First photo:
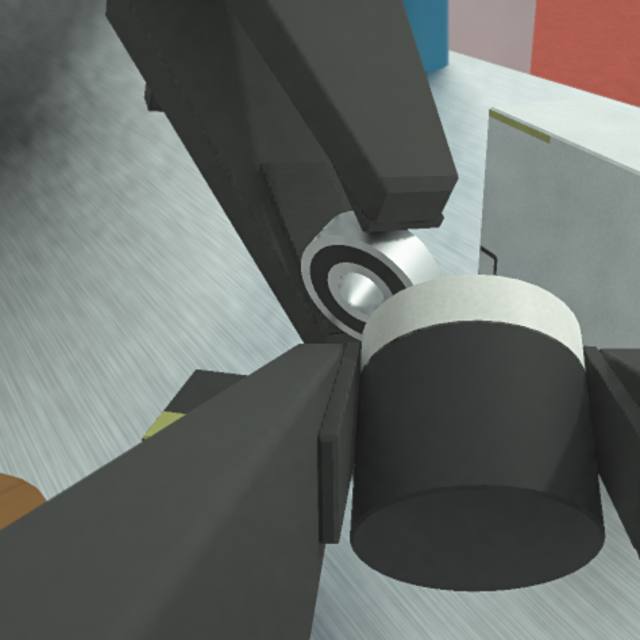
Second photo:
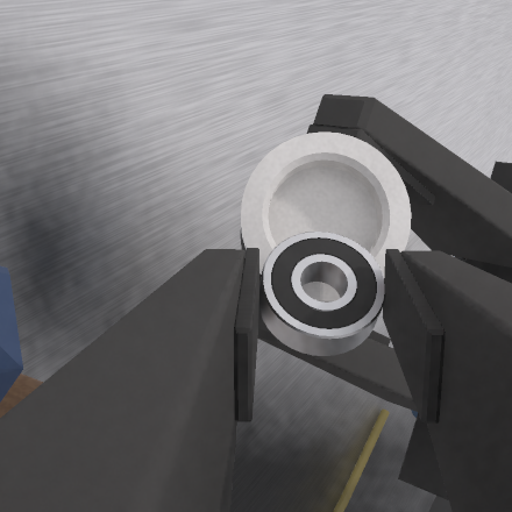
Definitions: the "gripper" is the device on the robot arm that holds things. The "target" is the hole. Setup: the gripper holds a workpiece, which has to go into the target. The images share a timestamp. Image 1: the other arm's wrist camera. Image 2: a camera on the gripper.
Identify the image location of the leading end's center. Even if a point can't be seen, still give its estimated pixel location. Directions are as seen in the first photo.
(361, 294)

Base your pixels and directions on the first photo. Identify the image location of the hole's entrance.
(470, 345)

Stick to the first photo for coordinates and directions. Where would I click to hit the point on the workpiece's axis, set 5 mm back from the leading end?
(378, 272)

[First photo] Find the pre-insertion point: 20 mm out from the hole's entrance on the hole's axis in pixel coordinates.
(467, 239)

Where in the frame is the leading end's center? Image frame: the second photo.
(318, 301)

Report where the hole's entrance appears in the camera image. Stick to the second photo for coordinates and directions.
(326, 215)

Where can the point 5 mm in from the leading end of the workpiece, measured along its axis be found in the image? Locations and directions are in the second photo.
(323, 285)

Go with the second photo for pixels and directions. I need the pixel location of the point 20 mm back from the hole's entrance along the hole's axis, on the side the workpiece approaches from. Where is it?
(341, 193)

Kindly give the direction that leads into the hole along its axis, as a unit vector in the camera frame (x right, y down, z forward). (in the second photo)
[-0.03, 0.12, 0.99]

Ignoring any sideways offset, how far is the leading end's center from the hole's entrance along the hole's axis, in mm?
6.6 mm

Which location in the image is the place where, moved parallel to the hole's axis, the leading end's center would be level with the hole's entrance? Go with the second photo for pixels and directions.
(314, 303)

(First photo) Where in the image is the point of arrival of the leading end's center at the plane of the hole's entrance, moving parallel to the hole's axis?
(358, 331)

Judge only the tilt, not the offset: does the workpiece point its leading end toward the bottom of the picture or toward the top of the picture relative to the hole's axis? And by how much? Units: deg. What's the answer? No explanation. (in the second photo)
down, 27.3°

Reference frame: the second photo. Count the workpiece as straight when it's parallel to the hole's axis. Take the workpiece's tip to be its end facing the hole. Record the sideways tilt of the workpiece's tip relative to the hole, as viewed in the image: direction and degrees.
Left, 3.5°

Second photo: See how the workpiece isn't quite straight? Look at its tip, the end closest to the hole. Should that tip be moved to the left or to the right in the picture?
Right

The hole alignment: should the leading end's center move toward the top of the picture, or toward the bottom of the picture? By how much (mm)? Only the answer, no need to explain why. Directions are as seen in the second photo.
up, 15.5 mm

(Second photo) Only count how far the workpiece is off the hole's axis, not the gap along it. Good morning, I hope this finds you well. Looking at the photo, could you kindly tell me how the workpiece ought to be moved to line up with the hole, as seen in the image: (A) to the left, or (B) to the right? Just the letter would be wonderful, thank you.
B
